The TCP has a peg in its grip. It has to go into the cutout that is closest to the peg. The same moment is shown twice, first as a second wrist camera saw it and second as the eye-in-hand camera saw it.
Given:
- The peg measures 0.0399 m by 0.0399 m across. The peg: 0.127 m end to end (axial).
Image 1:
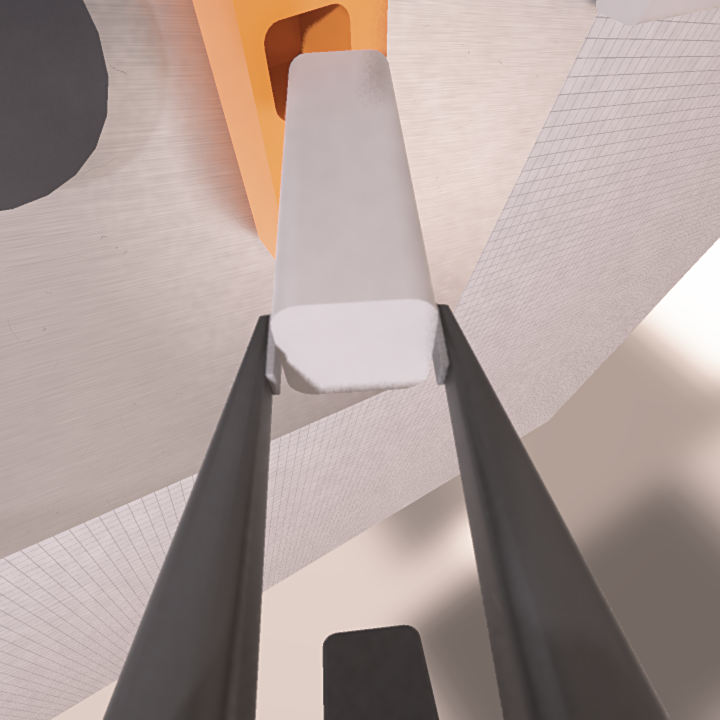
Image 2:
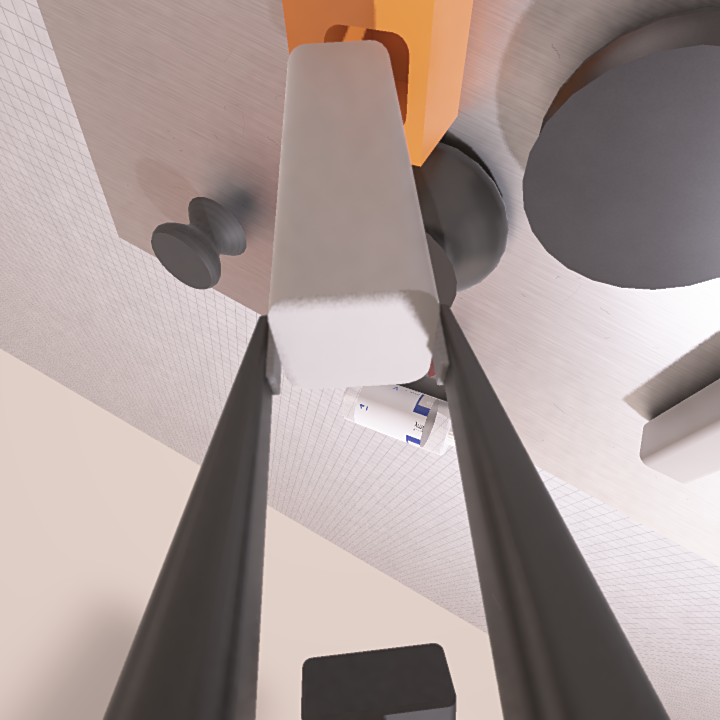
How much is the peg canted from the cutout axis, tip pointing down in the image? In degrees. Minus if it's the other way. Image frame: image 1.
-20
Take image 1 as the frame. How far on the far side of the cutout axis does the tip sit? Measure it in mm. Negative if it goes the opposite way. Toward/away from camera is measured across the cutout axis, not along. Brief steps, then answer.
Image 1: tip at (341, 104), cutout at (311, 66)
Image 2: tip at (340, 96), cutout at (366, 81)
Let g be the gap along the axis, d the offset away from image 1's camera, and s the offset downward in image 1
s ≈ 3.9 mm
In image 1 it looks 17.2 mm out along the axis: 0.58 g + 0.81 d - 0.01 s = 17.2
In image 2 it looks -2.3 mm across the axis (down is positive): -1.0 d + 0.01 s = -2.3
Solving: g = 26.5 mm, d = 2.3 mm
Answer: +2.3
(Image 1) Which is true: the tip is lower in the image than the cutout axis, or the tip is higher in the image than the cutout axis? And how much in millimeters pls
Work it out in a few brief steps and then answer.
Tip at (341, 104), cutout at (311, 66)
Gap along the axis ≈ 26.5 mm
Pushed straight in, it lands at (310, 77)
Its miss has a component of 9.7 px down in the image
Scale that way ≈ 2.48 px/mm
Offset = 9.7 / 2.48 = 3.9 mm
Answer: lower, 3.9 mm
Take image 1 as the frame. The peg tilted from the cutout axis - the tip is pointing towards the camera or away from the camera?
away
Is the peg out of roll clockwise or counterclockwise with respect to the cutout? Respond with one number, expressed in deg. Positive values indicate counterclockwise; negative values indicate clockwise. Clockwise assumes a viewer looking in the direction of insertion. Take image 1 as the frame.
-1
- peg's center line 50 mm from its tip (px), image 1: (345, 175)
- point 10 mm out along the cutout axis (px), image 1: (323, 75)
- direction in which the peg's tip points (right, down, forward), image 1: [-0.05, -0.82, 0.57]
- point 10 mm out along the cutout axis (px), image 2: (356, 90)
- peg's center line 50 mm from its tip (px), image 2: (345, 168)
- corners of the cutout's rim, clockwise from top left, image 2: (322, 22), (410, 34), (405, 134), (330, 118)
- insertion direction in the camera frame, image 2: [0.44, -0.73, 0.52]
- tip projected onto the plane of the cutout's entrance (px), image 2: (368, 70)
